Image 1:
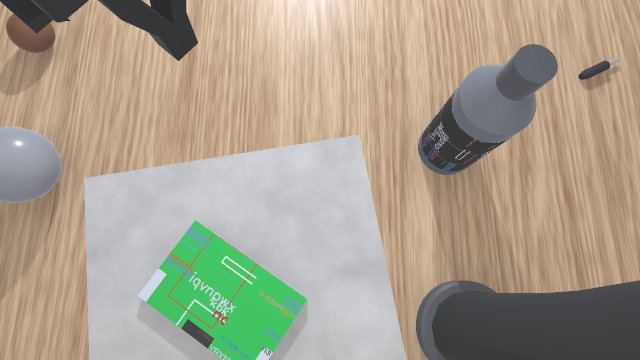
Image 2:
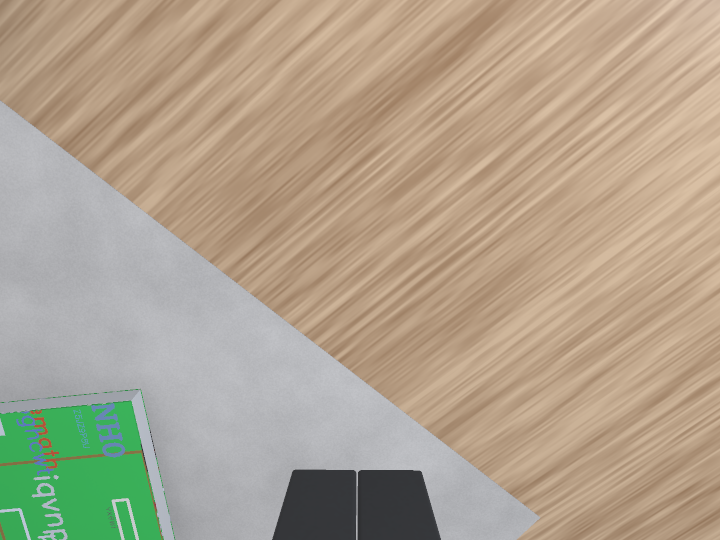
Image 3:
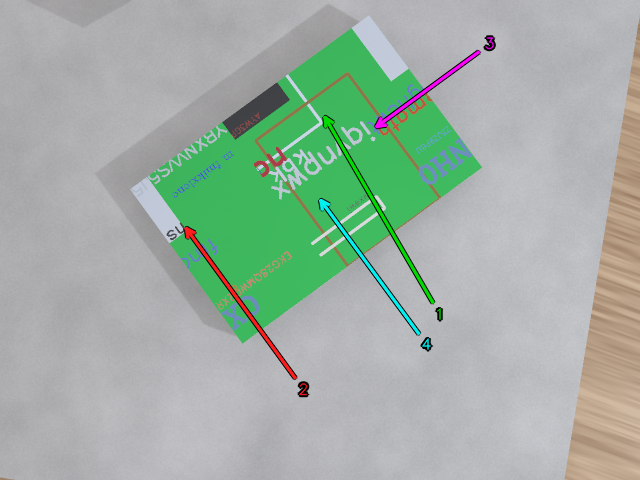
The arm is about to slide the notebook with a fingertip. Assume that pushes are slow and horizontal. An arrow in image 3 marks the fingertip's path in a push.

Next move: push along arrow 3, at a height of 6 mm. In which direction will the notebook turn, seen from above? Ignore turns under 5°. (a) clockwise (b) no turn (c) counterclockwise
b
